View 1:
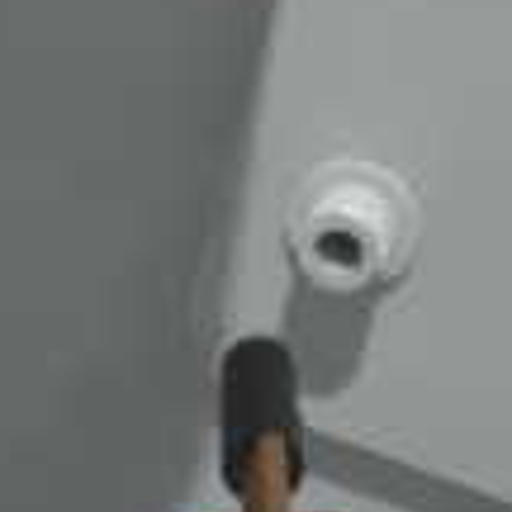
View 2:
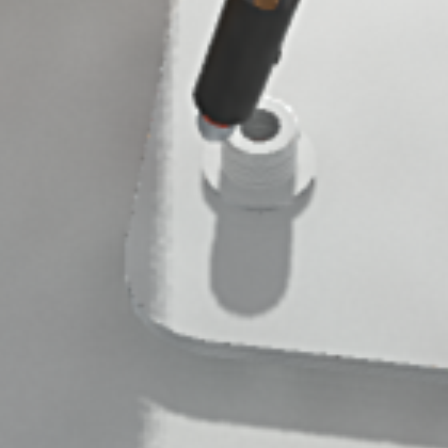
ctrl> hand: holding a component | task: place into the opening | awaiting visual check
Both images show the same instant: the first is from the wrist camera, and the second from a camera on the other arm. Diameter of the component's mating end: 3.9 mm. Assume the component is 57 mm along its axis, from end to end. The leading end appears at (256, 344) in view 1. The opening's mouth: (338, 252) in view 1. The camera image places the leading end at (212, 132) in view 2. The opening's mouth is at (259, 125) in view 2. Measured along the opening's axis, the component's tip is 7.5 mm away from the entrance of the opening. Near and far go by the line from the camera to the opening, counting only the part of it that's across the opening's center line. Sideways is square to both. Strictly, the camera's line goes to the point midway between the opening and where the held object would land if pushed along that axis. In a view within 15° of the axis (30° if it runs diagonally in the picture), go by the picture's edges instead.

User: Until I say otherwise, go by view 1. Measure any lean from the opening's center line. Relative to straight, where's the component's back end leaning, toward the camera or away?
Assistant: It's leaning toward the camera.
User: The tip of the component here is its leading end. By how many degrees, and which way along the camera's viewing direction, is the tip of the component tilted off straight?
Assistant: 6° away from the camera
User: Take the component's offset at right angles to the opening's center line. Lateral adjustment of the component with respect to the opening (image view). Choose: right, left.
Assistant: Right
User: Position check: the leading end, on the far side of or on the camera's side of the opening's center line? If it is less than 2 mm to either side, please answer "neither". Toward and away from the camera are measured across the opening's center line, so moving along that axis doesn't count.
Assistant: Far side
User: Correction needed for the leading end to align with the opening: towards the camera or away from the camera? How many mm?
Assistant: 7.7 mm towards
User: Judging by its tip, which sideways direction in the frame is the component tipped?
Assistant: Left
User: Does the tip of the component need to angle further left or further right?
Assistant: Further right
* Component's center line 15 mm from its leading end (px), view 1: (260, 433)
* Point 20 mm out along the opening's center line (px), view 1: (289, 355)
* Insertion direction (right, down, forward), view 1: [0.24, -0.37, 0.90]
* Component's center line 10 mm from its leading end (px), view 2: (238, 64)
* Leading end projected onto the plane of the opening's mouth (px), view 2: (213, 177)
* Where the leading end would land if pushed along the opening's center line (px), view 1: (275, 307)
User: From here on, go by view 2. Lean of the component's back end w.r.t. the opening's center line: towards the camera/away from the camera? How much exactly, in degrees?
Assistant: 2° away
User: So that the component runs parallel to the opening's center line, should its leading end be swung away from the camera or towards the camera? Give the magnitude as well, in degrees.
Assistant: 2° away
